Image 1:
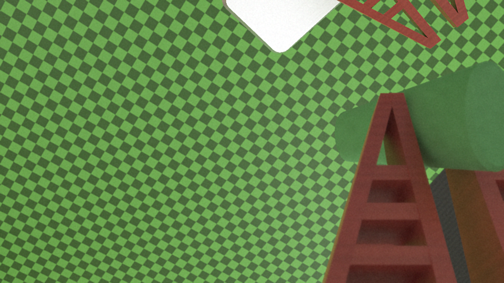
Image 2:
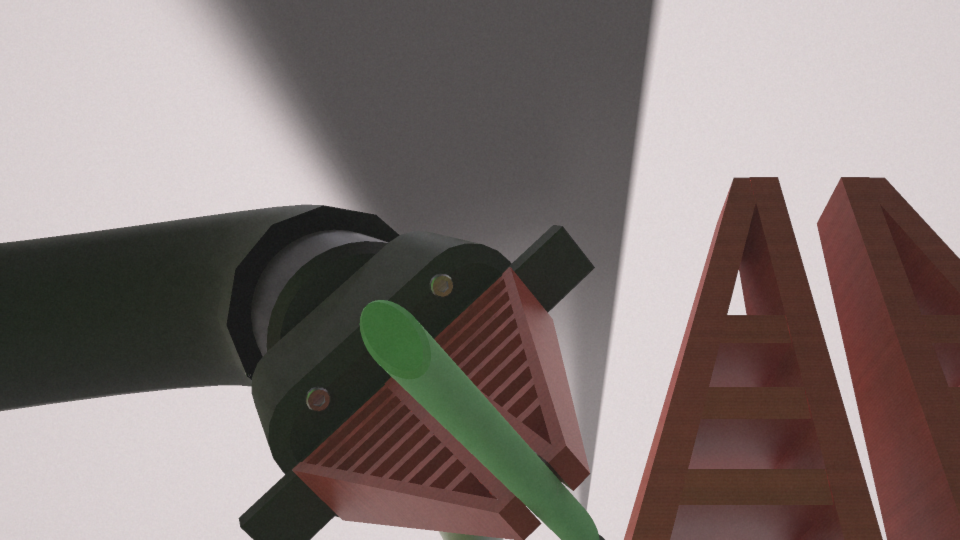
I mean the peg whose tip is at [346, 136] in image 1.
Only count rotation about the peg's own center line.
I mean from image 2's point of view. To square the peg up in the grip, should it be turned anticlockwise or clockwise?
anticlockwise
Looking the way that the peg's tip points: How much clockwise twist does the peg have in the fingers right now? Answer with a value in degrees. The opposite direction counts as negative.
-5
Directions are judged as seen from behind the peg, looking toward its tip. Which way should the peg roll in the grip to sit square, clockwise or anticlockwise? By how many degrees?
clockwise, 5°
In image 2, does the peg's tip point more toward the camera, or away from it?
toward
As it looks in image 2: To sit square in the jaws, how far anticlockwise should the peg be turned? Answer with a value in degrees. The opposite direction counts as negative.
5
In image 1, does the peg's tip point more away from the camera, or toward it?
away
